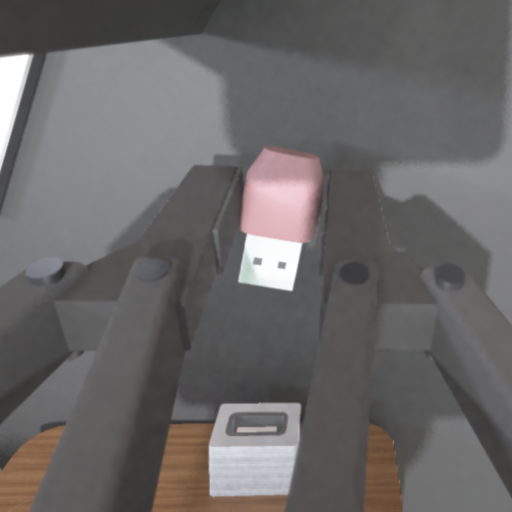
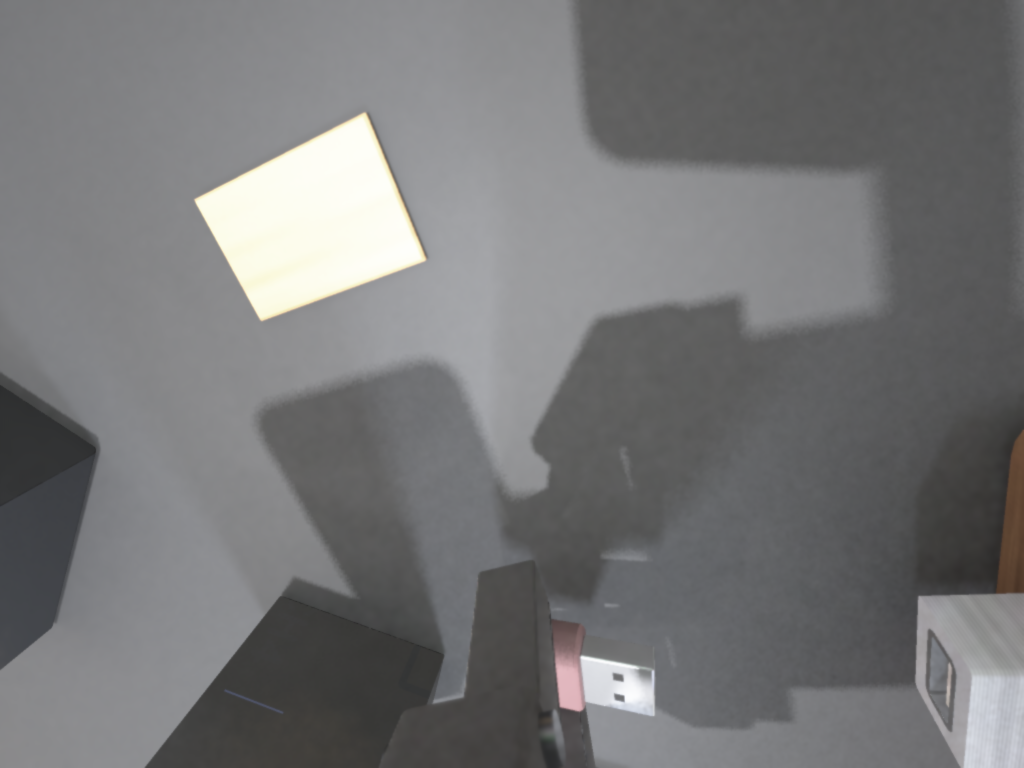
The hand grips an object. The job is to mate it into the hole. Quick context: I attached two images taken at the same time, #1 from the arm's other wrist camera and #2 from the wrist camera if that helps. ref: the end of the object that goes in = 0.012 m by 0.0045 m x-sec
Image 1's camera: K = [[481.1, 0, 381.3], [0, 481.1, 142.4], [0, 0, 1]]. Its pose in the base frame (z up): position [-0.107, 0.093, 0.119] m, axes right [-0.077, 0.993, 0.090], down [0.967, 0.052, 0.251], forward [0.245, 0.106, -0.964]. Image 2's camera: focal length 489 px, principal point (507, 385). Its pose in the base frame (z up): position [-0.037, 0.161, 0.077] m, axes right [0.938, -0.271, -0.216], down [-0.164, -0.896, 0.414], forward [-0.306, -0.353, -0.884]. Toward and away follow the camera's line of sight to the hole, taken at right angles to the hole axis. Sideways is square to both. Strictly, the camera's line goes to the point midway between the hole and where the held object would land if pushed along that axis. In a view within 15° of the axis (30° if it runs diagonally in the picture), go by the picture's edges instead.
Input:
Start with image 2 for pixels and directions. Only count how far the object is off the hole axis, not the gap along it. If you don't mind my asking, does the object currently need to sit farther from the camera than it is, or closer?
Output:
farther

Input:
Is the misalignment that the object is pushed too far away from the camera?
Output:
No

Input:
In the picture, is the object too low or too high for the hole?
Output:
It's too low in the picture.

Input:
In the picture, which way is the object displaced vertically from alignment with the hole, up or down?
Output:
Down

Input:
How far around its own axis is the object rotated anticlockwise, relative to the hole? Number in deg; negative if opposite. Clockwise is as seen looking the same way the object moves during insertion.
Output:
-1

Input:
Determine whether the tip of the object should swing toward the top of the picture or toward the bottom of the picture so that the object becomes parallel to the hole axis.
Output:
up

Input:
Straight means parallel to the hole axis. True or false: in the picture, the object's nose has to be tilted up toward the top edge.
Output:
True
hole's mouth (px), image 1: (257, 423)
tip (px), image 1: (266, 282)
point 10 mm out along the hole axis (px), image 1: (258, 390)
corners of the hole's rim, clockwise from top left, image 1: (233, 415), (283, 415), (281, 431), (229, 432)
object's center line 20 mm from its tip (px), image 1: (283, 198)
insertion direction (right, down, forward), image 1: [-0.08, 0.97, 0.24]
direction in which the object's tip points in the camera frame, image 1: [-0.22, 0.97, 0.14]
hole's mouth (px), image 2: (940, 680)
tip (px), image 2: (654, 681)
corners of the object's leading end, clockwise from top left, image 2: (654, 645), (655, 692), (654, 717), (653, 670)
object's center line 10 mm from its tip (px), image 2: (595, 670)
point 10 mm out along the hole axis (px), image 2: (862, 678)
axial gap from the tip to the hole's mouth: 41.2 mm
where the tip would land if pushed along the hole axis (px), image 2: (950, 688)
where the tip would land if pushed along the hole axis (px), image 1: (263, 432)
